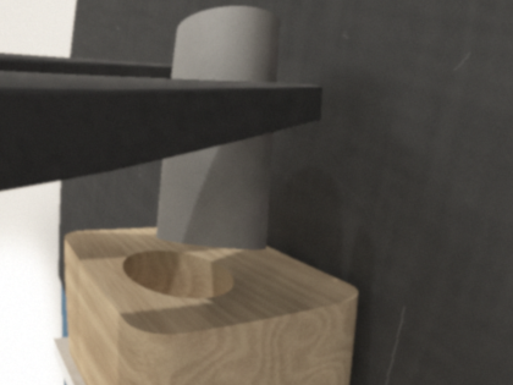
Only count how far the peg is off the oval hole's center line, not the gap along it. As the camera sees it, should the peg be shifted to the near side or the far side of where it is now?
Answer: the far side
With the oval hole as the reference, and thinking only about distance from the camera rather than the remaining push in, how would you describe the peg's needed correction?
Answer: Further from the camera
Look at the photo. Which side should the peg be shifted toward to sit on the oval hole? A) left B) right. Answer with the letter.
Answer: A
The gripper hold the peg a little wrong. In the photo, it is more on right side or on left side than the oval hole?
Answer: Right side
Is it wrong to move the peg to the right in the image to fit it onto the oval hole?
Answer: Yes
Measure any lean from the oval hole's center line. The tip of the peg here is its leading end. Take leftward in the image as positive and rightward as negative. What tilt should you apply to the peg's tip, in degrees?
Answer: -2.7°
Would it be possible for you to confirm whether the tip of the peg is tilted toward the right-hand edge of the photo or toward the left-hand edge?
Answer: It is tilted toward the left-hand edge.
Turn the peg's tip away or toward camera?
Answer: away
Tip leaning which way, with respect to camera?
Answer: Toward the camera.
